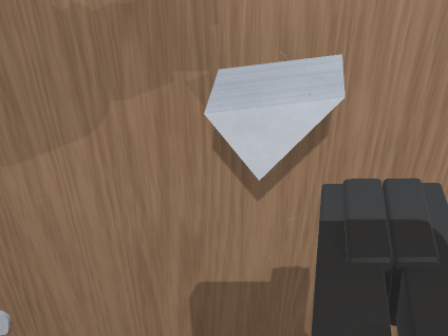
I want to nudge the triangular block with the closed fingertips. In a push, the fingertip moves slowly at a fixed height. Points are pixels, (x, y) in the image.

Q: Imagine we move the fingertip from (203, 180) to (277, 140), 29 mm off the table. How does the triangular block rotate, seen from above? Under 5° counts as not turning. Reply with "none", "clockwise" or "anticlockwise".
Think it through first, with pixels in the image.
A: In the image, it goes mostly right.
The center of mass is at (272, 108). Projected to the push's height, it's at (270, 118).
The push's line passes below the center of mass.
Pushing right, below the center of mass, turns it counterclockwise.
Answer: anticlockwise
